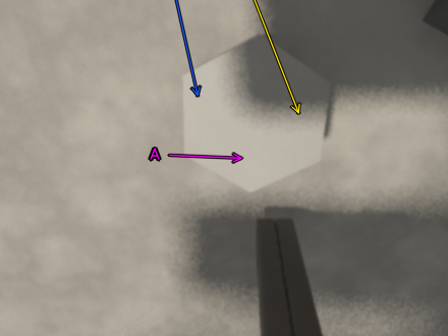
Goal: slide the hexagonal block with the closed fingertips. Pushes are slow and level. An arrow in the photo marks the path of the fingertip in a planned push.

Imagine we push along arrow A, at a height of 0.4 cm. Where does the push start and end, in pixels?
From (169, 155) to (241, 158)

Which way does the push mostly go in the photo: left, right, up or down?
right

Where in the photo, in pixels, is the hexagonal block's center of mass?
(253, 109)

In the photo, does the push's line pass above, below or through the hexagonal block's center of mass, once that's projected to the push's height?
Below it

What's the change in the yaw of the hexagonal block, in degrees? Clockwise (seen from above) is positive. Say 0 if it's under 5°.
-20
